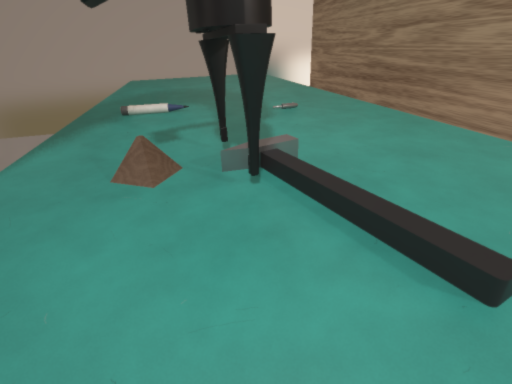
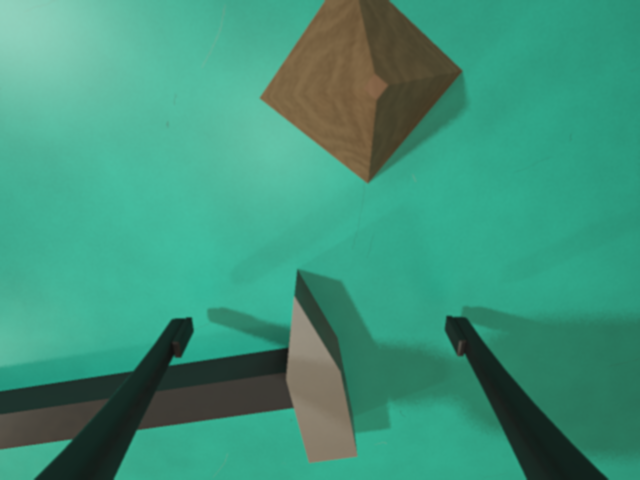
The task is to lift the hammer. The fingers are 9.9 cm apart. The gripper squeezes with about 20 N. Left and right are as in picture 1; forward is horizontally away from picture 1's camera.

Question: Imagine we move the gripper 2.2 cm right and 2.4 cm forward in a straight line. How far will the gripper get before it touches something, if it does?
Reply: About 2.4 cm
